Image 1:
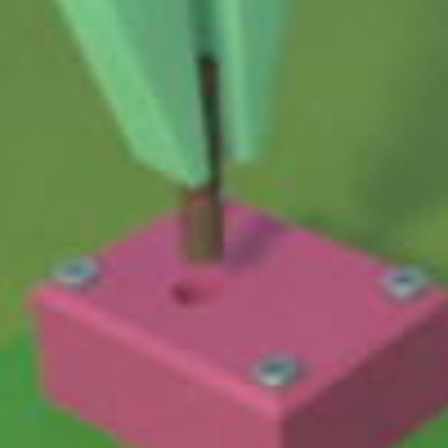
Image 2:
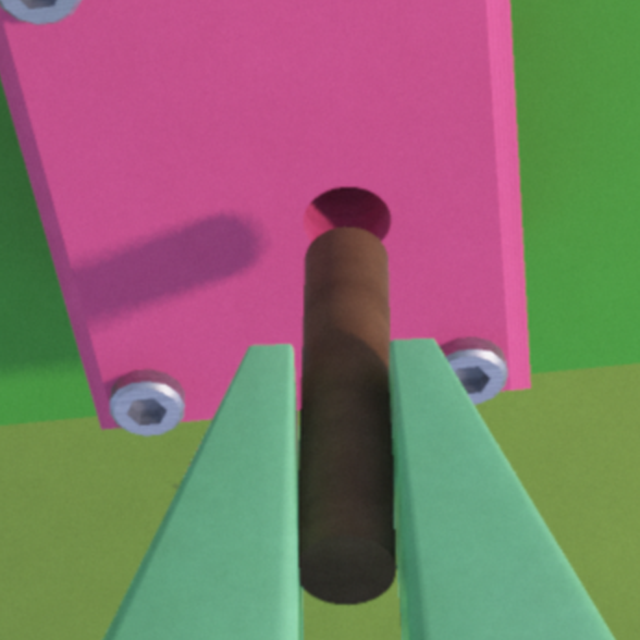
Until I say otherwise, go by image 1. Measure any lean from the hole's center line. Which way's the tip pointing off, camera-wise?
Away from the camera.
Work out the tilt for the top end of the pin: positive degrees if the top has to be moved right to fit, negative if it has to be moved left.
-3°
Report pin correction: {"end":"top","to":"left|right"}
{"end":"top","to":"left"}
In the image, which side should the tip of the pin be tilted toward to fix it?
Right
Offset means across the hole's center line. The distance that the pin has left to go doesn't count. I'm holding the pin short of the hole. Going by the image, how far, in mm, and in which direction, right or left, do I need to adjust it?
2 mm, left
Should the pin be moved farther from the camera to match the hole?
Yes
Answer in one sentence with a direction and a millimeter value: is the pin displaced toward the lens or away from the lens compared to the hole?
It is displaced 2 mm toward the lens.
